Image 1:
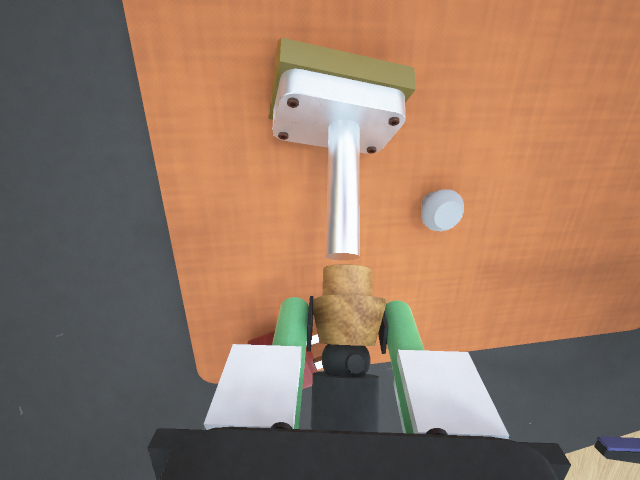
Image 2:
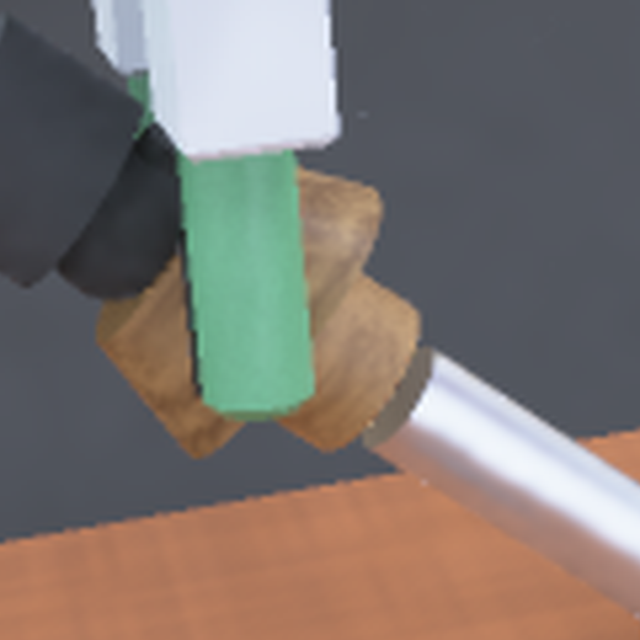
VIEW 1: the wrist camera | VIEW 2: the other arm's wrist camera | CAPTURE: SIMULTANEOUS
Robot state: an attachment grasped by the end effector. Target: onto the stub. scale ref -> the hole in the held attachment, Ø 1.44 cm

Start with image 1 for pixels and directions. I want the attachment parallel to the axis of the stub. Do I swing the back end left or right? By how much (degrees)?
Right, 1 degree
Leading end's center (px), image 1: (347, 268)
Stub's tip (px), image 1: (342, 256)
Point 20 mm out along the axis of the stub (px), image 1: (342, 307)
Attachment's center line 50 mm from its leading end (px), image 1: (344, 405)
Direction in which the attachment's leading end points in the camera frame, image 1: [0.04, -0.96, 0.27]
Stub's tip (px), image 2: (397, 396)
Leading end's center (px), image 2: (368, 379)
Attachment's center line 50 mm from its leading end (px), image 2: (2, 144)
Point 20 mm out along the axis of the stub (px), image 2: (258, 306)
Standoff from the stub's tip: 0.49 cm
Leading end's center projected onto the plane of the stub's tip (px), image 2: (401, 401)
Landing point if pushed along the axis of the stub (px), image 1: (347, 256)
